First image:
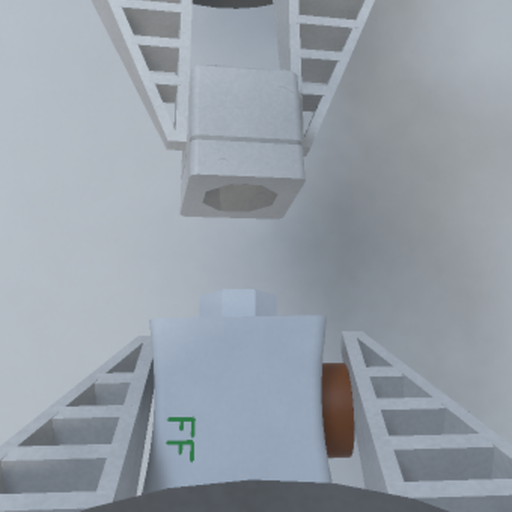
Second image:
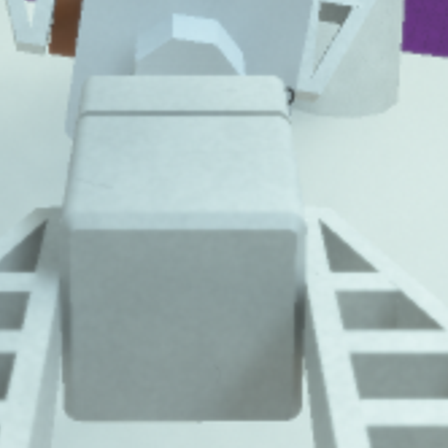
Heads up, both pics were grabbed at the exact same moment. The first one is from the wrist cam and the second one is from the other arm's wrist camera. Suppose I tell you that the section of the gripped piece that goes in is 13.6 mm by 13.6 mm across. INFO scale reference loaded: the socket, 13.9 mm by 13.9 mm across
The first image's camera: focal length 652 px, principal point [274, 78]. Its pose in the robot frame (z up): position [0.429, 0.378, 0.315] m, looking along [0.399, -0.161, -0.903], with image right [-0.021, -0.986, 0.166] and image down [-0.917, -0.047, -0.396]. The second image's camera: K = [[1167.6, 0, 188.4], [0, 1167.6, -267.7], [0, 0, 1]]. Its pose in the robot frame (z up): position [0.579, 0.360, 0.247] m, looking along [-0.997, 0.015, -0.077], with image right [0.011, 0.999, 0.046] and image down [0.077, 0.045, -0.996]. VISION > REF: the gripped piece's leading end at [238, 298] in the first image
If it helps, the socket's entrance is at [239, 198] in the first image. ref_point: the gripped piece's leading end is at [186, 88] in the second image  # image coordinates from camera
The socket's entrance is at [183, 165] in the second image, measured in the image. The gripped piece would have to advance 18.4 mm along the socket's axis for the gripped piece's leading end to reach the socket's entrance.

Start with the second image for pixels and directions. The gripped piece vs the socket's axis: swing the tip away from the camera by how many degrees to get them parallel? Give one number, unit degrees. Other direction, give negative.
1
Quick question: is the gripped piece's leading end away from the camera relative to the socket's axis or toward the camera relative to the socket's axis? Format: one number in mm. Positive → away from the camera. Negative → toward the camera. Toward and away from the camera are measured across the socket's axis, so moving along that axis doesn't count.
1.5
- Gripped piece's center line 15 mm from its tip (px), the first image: [238, 389]
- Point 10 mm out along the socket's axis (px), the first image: [240, 249]
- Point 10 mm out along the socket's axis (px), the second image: [183, 115]
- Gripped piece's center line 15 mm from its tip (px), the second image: [187, 32]
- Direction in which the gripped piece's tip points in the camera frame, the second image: [-0.01, 0.21, -0.98]
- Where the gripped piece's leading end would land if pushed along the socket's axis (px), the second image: [186, 178]
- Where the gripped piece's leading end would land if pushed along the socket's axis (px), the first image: [236, 201]
